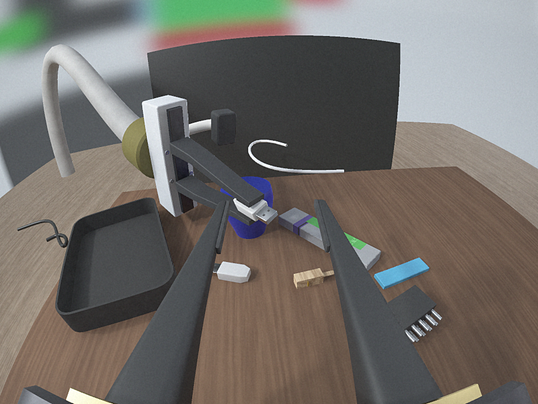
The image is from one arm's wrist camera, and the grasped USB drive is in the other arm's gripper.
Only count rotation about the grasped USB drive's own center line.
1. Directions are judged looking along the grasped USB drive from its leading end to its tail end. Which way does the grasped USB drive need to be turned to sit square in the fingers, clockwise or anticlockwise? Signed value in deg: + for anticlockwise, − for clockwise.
-18

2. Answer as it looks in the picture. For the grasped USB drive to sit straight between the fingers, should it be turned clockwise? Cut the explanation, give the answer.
Yes
